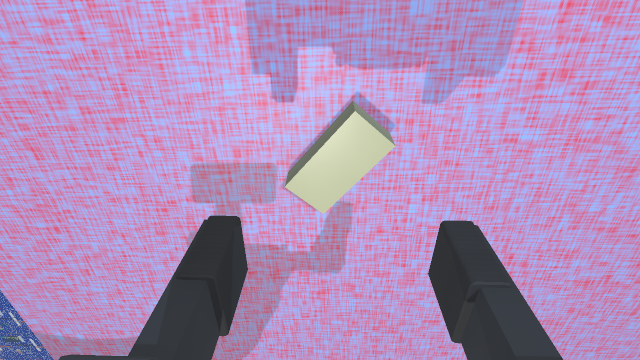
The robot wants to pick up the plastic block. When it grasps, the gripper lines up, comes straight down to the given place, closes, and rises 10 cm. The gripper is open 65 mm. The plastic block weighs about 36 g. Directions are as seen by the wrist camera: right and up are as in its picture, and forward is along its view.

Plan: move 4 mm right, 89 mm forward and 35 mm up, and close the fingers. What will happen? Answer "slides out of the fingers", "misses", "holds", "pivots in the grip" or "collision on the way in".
holds
